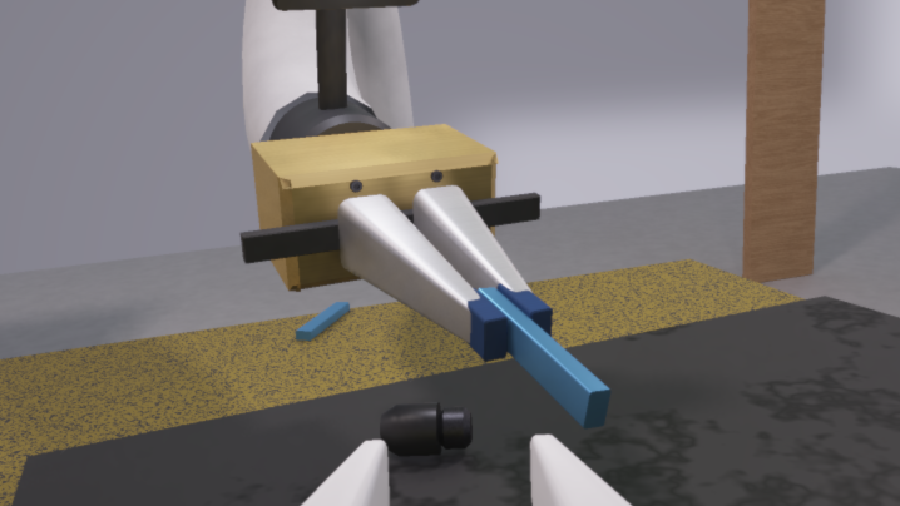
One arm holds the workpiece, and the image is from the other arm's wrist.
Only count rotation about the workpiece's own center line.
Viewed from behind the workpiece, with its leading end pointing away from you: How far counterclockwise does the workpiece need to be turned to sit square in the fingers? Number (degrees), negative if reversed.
-7
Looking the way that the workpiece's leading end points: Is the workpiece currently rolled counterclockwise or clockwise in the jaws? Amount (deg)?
Counterclockwise, 7°
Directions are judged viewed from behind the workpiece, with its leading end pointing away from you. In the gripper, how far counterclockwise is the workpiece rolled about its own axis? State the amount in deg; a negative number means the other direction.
7
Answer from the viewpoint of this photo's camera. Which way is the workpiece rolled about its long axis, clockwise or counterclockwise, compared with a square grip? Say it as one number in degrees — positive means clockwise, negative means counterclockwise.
7
